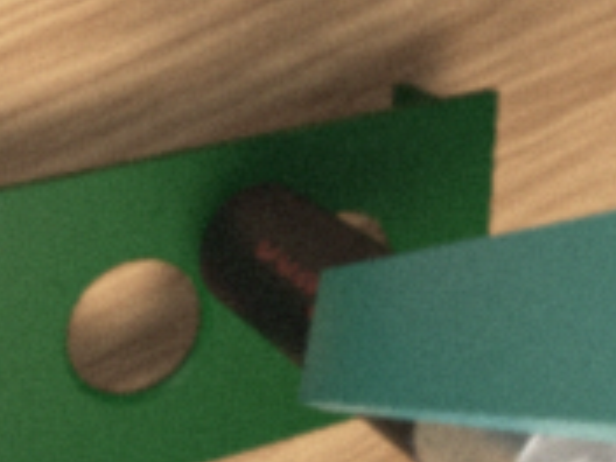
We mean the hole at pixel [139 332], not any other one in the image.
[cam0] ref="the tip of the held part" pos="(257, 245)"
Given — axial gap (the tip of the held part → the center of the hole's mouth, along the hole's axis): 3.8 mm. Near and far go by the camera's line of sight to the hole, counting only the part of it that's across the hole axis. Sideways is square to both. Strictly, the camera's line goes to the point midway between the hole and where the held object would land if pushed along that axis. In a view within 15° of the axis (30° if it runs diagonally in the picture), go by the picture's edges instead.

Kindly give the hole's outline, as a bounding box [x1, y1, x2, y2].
[70, 263, 206, 398]
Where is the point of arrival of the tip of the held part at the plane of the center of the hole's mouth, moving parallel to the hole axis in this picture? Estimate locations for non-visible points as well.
(244, 236)
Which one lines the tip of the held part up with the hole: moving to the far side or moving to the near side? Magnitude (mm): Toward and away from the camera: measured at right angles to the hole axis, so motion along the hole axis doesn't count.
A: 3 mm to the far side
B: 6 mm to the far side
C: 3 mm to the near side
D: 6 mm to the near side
C
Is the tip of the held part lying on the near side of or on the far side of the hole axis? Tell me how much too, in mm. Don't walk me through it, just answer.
3 mm to the far side
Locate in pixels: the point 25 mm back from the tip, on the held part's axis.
(358, 318)
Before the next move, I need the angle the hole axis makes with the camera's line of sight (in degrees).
34.2
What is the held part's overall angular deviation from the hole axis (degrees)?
1.4
